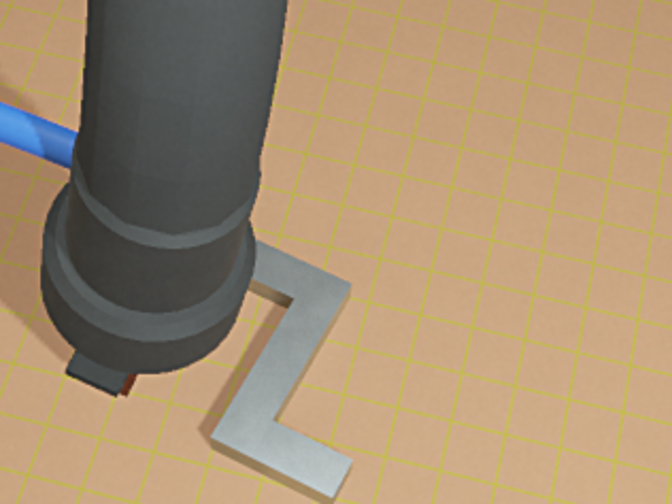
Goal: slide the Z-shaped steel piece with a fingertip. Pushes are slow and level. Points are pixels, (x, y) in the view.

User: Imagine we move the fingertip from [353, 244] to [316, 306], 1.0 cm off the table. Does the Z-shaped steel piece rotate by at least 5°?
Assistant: No.
